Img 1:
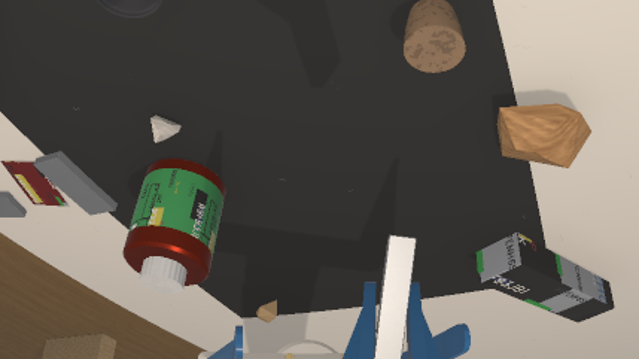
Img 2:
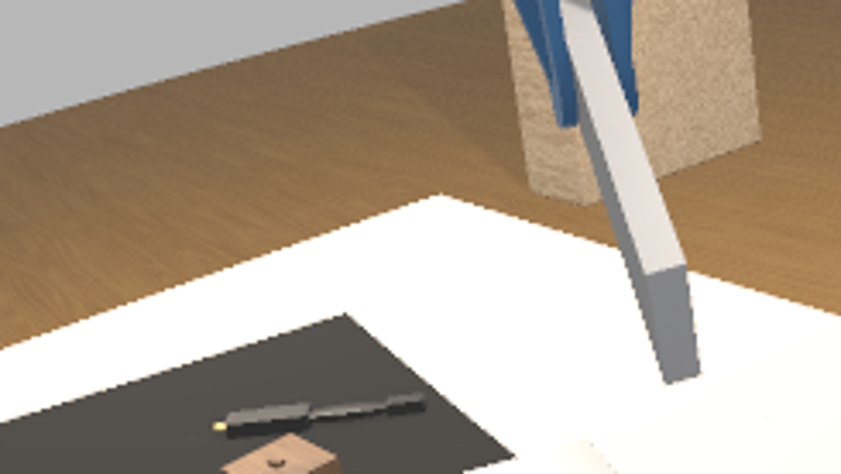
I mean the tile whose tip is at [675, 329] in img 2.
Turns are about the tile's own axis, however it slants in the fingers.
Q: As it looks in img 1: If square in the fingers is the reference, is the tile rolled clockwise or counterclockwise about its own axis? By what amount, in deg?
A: 7° clockwise

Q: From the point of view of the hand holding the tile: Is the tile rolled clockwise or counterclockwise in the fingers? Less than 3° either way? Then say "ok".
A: Clockwise
